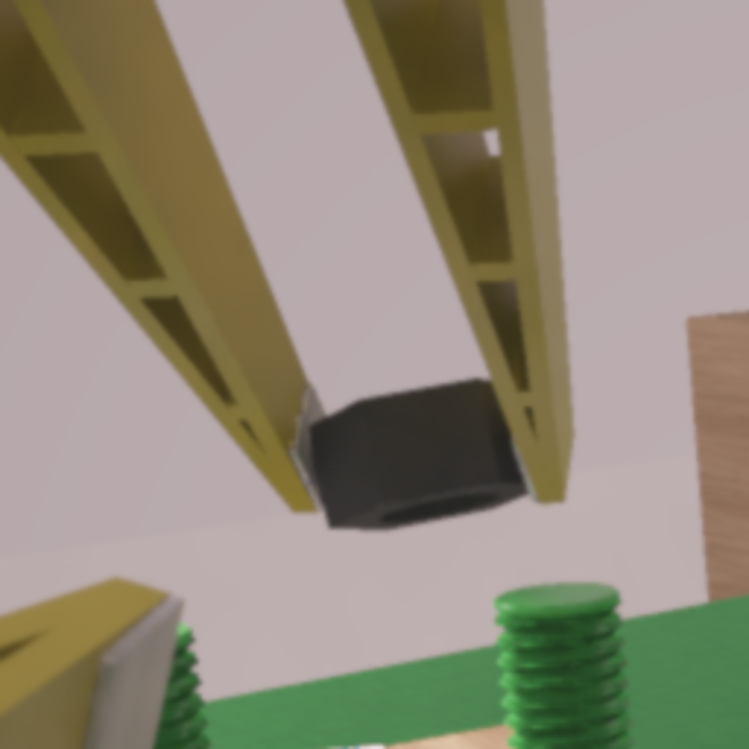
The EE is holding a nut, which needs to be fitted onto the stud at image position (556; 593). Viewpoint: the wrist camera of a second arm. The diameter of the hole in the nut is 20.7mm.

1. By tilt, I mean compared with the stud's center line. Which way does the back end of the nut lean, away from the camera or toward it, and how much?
Away from the camera, 16 degrees.

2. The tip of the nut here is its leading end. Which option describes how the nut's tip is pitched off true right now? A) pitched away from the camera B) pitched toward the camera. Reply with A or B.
B

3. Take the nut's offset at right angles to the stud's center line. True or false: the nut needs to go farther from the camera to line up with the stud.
False

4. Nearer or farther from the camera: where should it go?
nearer

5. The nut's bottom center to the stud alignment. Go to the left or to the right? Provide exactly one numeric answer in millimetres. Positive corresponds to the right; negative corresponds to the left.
16.4

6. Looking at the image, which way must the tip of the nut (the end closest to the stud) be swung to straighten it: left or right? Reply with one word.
left

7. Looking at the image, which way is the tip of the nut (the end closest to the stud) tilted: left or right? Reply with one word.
right

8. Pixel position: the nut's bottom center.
(441,507)

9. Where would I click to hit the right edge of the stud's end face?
(616,588)

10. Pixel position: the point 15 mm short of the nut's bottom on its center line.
(420,418)

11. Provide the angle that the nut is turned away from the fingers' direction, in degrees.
54°

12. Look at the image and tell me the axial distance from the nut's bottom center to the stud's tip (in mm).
8.9 mm

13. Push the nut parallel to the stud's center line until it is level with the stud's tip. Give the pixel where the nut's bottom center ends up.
(447,560)
